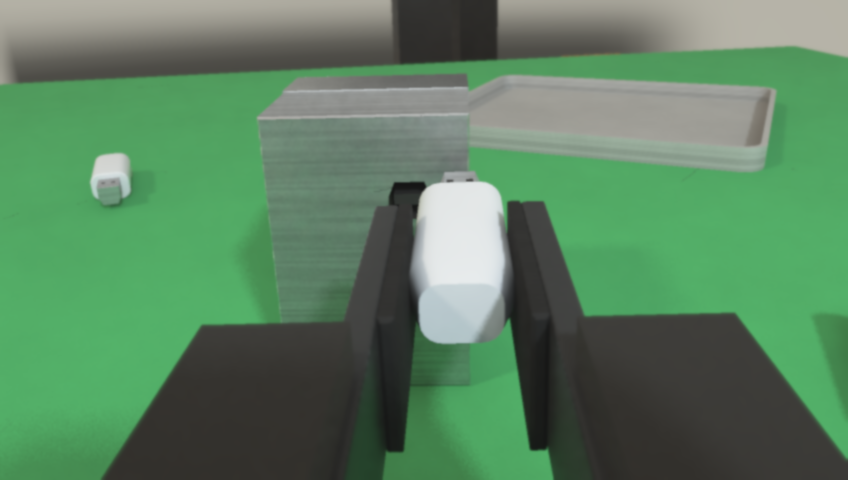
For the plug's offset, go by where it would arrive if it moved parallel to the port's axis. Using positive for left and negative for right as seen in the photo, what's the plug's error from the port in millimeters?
-10 mm
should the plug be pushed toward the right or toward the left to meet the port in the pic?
toward the left
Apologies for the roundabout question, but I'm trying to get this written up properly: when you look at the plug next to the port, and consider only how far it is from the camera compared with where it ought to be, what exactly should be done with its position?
Move it farther from the camera
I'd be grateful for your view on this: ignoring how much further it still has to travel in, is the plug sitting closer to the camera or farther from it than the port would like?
closer
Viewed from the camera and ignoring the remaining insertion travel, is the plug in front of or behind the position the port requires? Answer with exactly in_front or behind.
in_front
